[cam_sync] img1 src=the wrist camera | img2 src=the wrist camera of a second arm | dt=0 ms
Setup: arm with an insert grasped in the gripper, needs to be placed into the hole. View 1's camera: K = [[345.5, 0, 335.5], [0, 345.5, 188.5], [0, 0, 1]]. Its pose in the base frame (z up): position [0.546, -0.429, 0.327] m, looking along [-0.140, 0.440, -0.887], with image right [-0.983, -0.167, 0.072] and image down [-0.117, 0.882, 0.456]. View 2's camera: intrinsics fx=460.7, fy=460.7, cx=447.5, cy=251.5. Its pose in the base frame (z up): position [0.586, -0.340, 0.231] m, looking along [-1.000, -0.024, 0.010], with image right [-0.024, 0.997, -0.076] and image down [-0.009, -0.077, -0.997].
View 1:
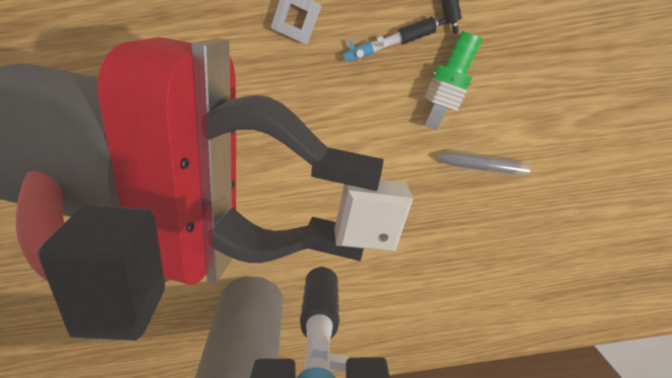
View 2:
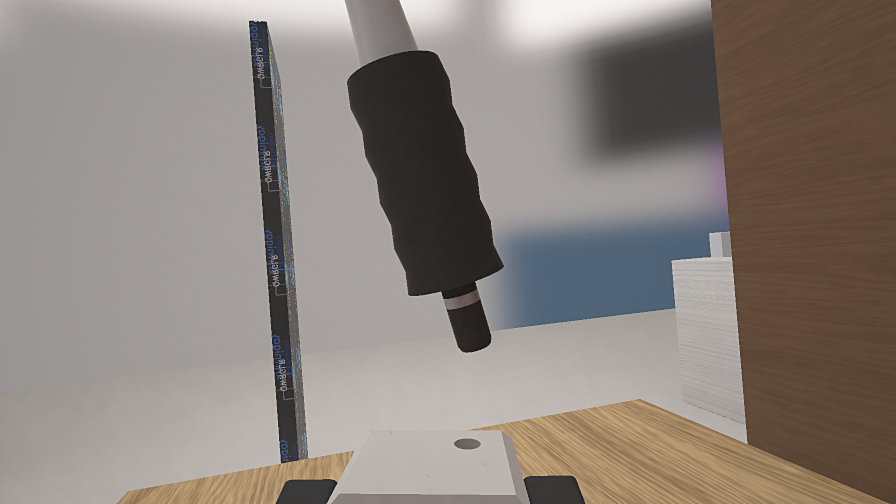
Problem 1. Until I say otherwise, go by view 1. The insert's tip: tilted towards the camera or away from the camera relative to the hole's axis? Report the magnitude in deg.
Away, 17.1°
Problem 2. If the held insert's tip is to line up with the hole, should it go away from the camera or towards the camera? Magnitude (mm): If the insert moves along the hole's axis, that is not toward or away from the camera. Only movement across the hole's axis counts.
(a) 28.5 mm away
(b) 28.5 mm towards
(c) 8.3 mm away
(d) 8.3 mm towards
c
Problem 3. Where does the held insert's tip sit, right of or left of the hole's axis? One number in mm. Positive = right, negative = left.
-28.0
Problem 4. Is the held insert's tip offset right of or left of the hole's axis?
Left
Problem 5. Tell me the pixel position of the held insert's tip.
[322, 270]
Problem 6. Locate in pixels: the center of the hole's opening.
[383, 237]
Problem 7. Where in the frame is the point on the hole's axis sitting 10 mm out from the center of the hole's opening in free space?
[387, 252]
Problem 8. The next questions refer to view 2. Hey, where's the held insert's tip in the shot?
[476, 346]
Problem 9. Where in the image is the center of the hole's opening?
[467, 443]
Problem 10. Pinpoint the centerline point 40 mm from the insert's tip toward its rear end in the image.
[380, 30]
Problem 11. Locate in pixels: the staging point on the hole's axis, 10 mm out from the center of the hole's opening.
[467, 390]
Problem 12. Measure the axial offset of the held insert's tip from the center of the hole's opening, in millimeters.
24.3 mm
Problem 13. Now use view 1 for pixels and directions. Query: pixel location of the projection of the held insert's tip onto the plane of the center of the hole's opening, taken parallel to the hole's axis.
[321, 232]
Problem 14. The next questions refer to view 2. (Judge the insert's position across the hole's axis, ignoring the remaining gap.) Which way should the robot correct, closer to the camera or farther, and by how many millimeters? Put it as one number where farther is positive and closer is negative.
+29.2 mm
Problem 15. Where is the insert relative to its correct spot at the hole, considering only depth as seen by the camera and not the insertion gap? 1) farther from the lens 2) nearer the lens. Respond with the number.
2
